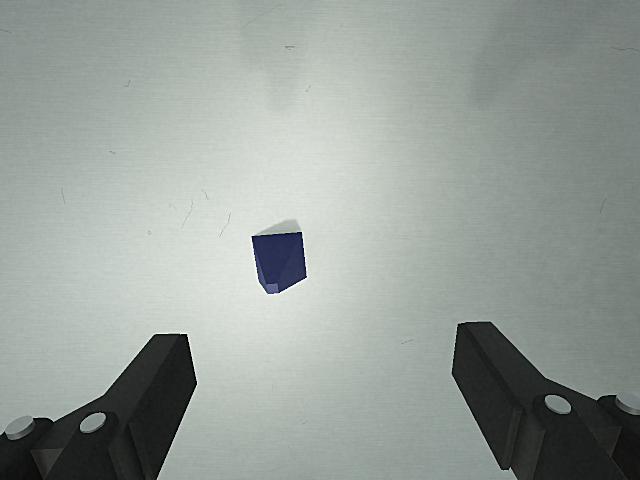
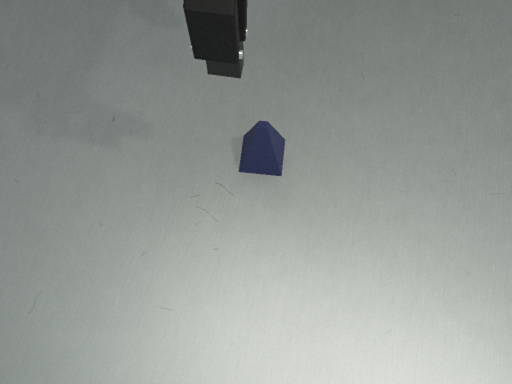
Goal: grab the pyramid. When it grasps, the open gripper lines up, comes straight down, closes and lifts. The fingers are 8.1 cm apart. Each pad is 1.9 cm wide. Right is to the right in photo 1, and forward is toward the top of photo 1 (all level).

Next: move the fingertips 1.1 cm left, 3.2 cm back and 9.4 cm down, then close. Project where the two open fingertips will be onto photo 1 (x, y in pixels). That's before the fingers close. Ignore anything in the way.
[232, 295] and [368, 290]

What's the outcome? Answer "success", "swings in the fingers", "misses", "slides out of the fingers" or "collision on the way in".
success
